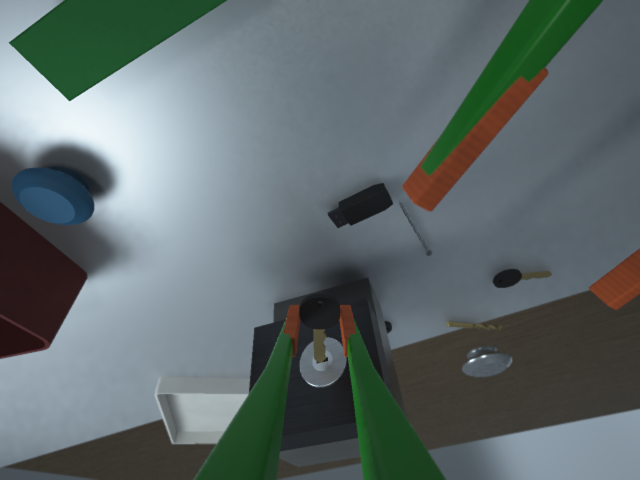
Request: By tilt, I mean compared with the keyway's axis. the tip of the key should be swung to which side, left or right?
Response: right
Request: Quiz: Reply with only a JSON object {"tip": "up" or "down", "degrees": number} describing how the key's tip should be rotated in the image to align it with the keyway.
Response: {"tip": "up", "degrees": 19}
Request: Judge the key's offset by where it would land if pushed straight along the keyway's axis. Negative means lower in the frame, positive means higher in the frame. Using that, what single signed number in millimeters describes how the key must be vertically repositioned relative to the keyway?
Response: +2.4 mm
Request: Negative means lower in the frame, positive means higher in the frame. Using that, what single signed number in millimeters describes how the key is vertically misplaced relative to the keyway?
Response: -2.4 mm
